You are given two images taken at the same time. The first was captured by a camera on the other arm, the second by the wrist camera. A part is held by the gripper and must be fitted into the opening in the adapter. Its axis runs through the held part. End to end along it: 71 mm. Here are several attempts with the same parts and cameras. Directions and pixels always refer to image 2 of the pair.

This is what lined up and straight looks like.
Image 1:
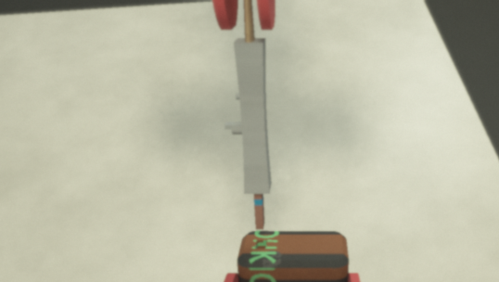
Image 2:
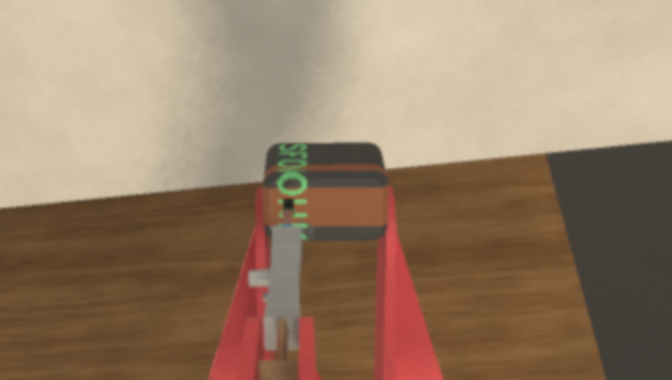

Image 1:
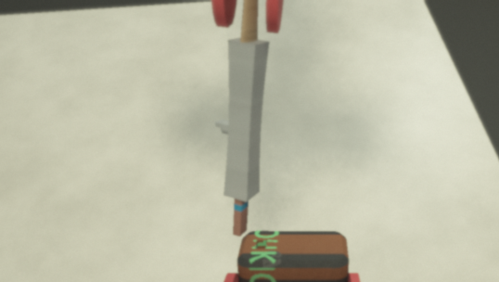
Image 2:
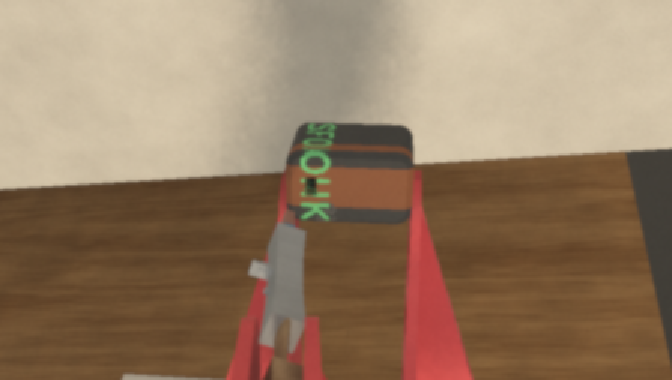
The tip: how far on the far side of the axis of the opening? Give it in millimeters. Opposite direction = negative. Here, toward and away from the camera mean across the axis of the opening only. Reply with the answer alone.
6
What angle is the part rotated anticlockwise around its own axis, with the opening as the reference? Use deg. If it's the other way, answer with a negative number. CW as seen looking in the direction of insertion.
-21.0
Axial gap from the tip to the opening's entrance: 6 mm

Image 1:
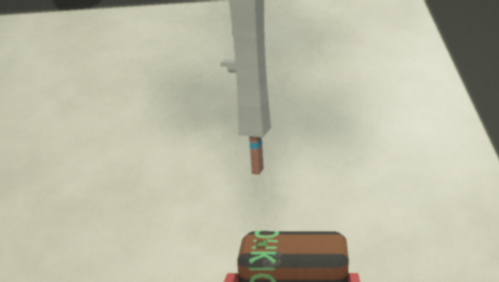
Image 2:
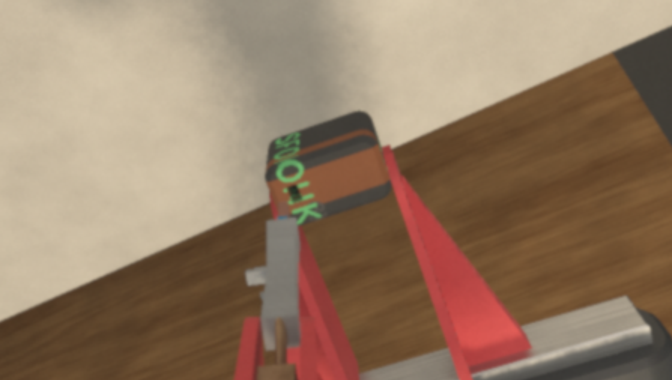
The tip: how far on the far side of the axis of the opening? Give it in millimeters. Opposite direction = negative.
-4
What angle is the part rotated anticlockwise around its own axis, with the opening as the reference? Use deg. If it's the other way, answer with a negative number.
-13.0
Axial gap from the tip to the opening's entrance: 17 mm

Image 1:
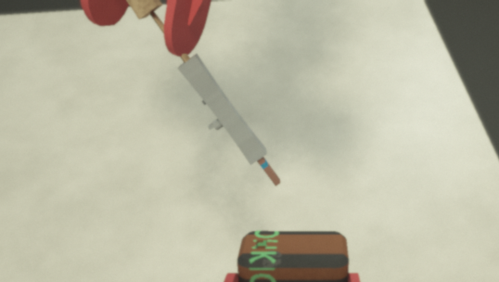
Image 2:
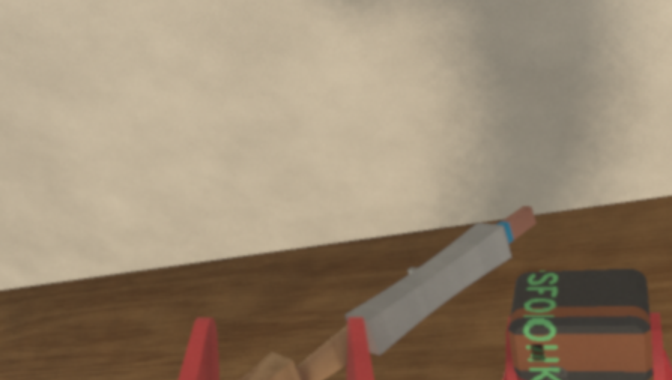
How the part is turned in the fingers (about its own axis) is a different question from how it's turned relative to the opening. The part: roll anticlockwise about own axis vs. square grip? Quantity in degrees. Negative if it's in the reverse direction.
28.6
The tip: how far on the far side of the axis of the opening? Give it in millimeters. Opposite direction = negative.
-32
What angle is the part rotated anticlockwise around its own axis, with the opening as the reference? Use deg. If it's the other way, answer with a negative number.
8.4
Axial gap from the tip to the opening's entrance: 2 mm

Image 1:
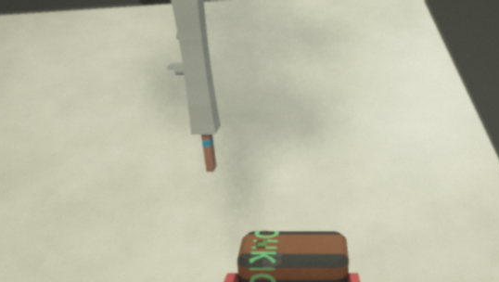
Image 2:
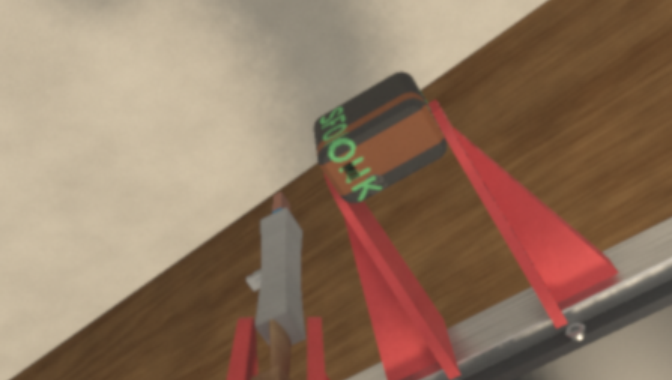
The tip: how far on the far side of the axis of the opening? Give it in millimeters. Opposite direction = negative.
-3
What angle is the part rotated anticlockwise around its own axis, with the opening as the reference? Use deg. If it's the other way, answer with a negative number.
-2.0
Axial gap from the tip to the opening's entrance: 16 mm
